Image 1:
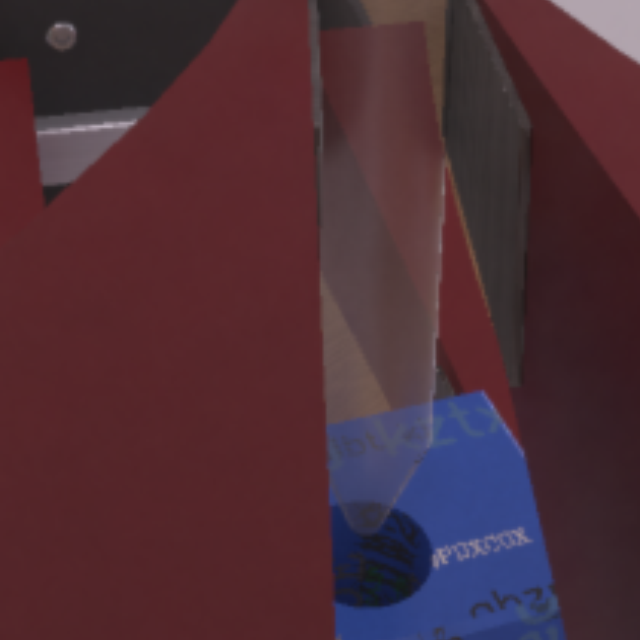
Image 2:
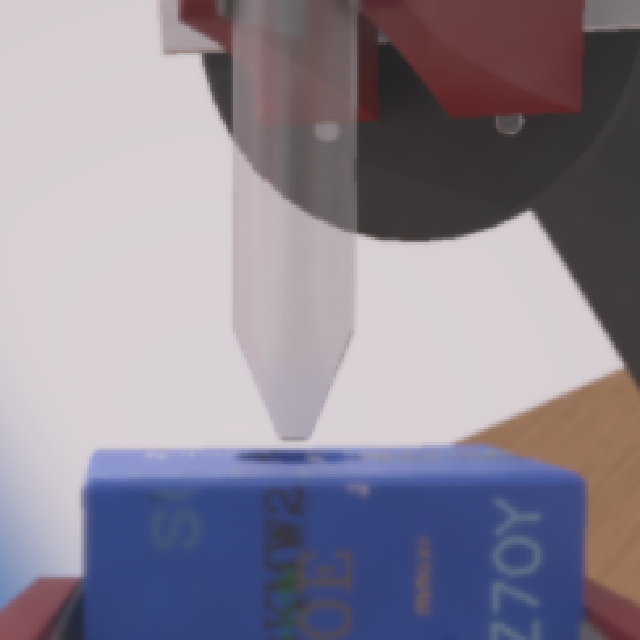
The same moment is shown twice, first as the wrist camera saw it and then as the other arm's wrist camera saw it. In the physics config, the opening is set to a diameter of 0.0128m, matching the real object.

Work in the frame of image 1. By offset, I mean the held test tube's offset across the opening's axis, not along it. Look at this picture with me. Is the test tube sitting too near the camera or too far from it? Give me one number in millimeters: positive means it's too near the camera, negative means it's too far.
-2 mm
